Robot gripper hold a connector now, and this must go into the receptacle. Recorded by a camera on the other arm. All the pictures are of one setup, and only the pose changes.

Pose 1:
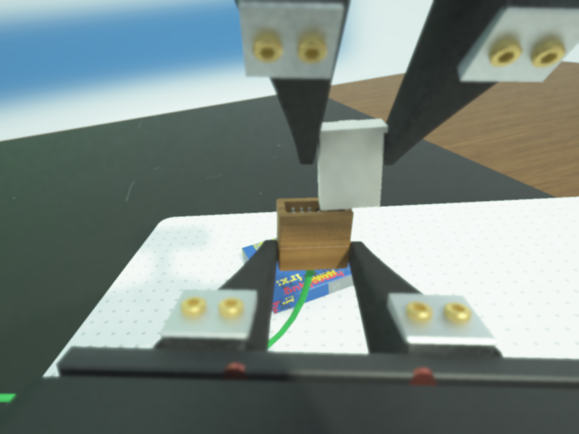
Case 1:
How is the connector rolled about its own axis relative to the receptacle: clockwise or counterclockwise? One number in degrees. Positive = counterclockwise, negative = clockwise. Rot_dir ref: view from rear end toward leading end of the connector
-4
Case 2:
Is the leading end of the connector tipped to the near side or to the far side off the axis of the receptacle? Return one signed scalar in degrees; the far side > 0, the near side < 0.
2
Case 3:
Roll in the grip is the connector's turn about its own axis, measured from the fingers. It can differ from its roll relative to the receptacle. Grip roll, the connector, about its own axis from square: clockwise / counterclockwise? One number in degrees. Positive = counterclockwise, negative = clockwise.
0
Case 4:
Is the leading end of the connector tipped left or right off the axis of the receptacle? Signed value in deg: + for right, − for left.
5
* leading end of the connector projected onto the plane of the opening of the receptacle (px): (348, 206)
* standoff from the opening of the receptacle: 0.11 cm

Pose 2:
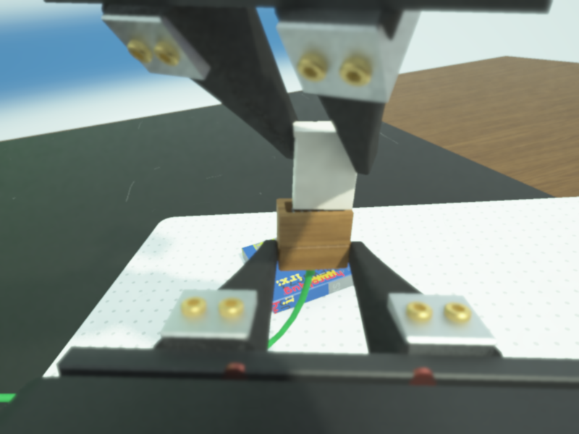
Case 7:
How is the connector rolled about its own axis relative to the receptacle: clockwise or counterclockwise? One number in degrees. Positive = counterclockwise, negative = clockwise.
-3
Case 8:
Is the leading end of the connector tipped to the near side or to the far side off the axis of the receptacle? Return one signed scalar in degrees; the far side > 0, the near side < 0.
4
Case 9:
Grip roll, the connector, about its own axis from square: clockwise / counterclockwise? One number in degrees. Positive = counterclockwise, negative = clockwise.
32
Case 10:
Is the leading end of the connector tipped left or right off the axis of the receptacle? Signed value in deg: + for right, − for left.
-1
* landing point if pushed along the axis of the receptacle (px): (321, 205)
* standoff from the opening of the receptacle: 0.05 cm

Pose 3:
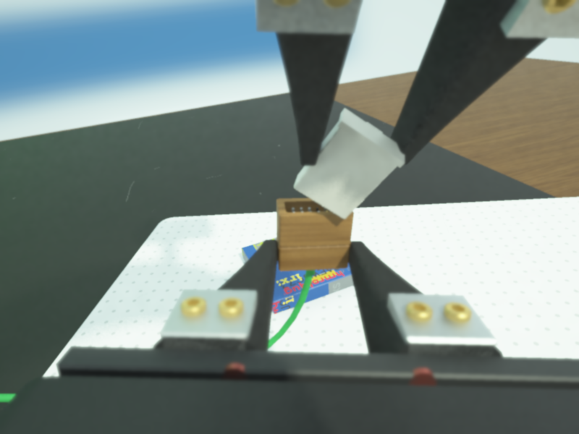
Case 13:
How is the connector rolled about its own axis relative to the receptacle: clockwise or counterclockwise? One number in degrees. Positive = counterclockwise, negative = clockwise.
-15
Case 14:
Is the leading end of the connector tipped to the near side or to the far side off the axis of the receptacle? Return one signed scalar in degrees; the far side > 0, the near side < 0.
15
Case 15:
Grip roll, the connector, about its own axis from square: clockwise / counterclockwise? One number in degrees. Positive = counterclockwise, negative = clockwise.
-20
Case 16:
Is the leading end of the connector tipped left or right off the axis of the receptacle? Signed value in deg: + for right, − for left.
-30
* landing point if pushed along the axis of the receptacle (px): (320, 212)
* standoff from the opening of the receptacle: 0.60 cm

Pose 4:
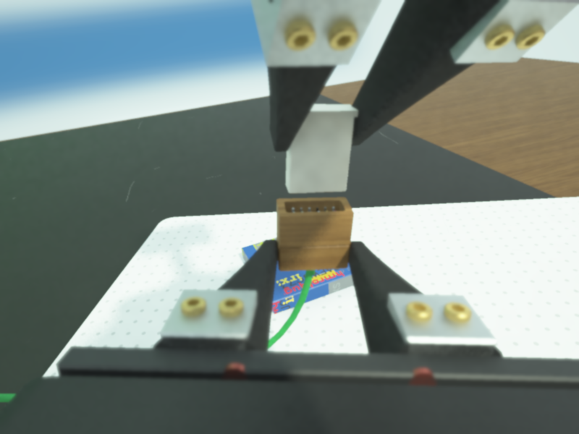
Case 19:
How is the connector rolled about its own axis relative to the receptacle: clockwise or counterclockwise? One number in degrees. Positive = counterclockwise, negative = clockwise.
3
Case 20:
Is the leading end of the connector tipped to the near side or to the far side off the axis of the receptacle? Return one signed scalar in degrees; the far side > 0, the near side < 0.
0
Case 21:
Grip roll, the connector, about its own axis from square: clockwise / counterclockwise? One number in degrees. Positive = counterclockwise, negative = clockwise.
-9
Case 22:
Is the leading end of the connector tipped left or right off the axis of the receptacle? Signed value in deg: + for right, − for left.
0
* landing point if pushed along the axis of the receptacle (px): (314, 201)
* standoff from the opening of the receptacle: 0.54 cm

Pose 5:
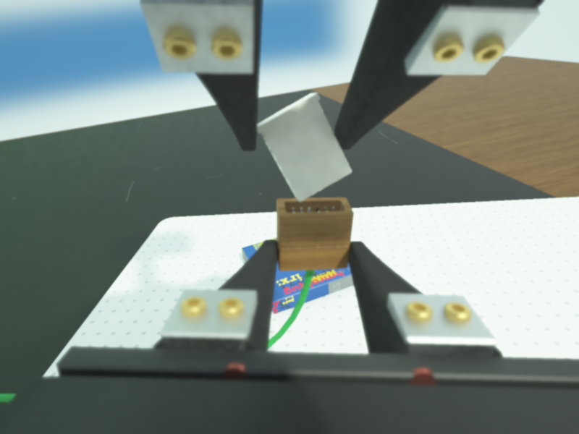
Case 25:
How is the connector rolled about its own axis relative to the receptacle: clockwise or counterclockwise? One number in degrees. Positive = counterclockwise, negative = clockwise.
7
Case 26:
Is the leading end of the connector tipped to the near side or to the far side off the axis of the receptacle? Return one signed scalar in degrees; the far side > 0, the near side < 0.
-3
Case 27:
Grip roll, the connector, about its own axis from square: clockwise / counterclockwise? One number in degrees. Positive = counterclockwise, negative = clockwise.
3
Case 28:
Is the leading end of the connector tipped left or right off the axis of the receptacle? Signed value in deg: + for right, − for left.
30
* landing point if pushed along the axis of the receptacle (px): (321, 205)
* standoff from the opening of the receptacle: 0.83 cm

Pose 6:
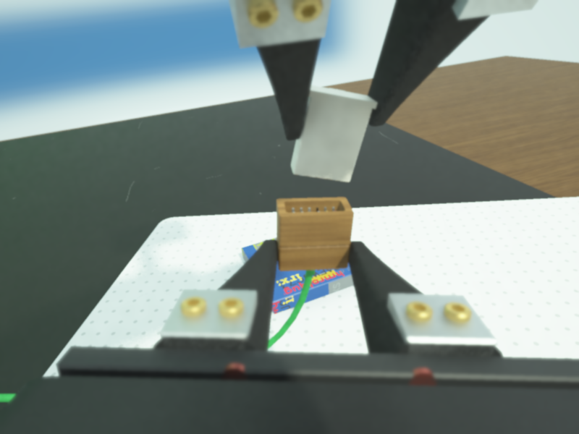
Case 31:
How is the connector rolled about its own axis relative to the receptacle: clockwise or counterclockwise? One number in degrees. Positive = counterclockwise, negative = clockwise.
0
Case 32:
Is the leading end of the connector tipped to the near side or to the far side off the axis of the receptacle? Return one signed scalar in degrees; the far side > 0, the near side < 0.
0
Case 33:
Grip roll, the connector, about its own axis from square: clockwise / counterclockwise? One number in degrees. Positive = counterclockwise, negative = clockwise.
-6
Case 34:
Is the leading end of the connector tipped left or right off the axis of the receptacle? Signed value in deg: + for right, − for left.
-10
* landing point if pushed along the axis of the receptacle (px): (318, 199)
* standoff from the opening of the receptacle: 1.04 cm

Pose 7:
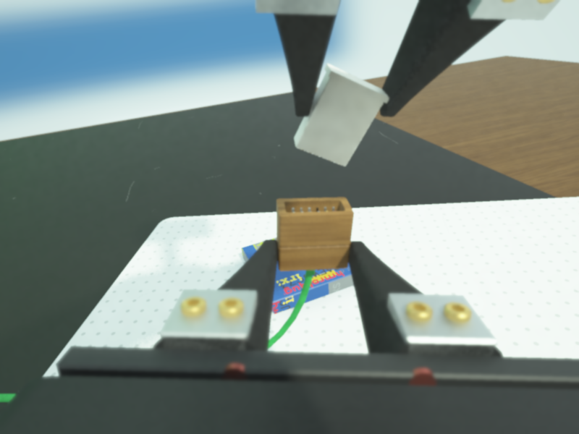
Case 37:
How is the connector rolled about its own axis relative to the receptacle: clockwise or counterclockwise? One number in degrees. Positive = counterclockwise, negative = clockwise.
-1
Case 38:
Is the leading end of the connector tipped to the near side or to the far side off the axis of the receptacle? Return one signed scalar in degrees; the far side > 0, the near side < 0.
4
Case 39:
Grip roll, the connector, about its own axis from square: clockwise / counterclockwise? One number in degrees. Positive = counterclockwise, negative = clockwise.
-2
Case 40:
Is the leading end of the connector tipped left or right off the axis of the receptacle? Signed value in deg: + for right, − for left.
-23
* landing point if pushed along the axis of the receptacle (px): (317, 189)
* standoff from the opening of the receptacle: 1.54 cm

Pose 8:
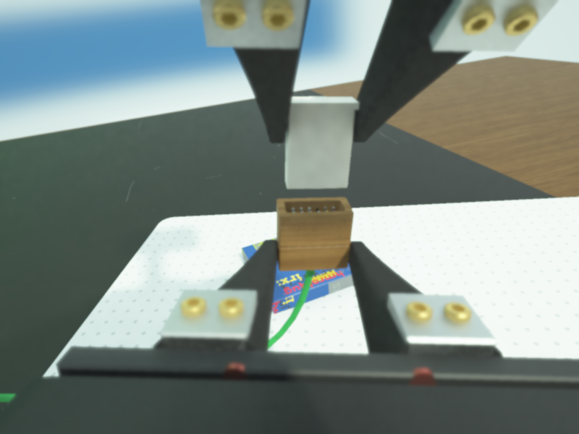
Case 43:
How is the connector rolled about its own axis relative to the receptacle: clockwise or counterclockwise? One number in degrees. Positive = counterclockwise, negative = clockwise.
0
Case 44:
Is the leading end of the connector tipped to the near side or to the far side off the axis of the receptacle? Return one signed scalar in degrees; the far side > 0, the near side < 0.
0
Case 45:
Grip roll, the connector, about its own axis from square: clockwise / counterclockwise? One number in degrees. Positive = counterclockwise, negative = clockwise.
0
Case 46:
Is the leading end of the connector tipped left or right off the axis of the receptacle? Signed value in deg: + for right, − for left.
0
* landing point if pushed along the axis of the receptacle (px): (314, 206)
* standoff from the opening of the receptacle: 0.87 cm
